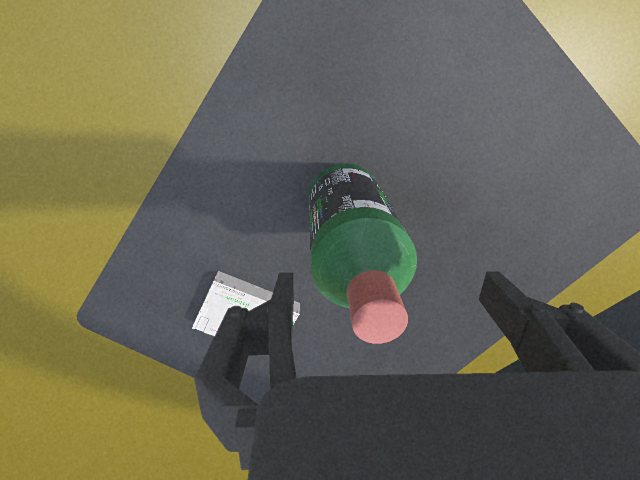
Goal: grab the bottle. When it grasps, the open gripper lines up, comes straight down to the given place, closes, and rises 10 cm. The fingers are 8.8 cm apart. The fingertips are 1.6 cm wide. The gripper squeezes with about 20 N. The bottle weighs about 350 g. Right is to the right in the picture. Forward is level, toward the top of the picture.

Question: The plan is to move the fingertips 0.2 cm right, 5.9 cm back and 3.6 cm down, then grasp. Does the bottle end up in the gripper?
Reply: No
